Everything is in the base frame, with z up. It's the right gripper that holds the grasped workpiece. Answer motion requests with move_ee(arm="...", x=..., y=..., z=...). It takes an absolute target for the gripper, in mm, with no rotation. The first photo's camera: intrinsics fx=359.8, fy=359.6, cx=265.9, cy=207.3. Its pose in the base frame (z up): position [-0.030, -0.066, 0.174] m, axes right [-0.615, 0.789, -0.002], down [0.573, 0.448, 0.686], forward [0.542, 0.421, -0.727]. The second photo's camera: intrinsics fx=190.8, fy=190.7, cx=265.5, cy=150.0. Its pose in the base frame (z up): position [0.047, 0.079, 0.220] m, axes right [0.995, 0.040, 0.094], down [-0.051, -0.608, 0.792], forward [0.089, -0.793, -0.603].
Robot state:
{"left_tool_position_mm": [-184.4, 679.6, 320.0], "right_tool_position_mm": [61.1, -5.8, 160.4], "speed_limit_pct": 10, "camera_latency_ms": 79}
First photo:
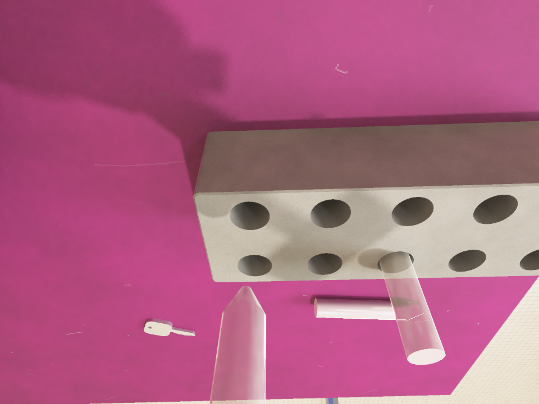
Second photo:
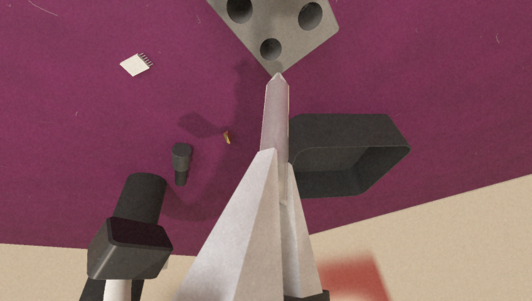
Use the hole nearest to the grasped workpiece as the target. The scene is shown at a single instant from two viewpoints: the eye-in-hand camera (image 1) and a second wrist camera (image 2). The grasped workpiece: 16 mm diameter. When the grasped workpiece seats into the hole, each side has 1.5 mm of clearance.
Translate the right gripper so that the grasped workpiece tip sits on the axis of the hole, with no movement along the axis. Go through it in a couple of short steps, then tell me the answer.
Now at [61.1, -5.8, 160.4]
Move by [-1.1, -0.7, 0.0]
x: 61.1 - 1.1 = 60.0
y: -5.8 - 0.7 = -6.5
z: 160.4 + 0.0 = 160.4
=> move_ee(arm="right", x=60.0, y=-6.5, z=160.4)

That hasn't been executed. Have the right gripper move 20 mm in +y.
move_ee(arm="right", x=61.1, y=14.2, z=160.4)
